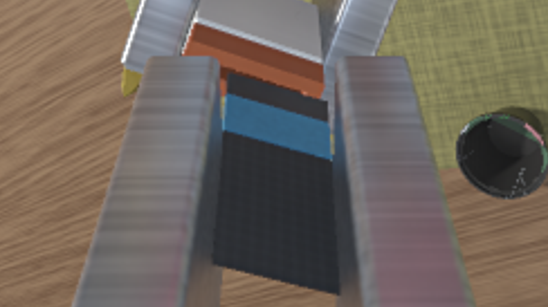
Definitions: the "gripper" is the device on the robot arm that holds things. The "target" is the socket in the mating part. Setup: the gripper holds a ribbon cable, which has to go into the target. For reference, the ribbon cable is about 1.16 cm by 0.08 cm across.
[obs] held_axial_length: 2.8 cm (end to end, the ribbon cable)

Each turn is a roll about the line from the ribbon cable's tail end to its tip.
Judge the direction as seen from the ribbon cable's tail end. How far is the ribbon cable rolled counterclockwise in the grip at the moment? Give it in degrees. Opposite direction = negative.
-20

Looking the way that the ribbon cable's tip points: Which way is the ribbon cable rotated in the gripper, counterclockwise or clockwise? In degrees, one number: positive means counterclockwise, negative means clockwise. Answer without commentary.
-20

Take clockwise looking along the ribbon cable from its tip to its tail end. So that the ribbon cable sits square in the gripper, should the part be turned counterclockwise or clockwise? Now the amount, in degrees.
20° clockwise

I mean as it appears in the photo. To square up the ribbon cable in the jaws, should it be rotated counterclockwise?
Yes

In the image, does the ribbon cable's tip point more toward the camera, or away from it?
Away
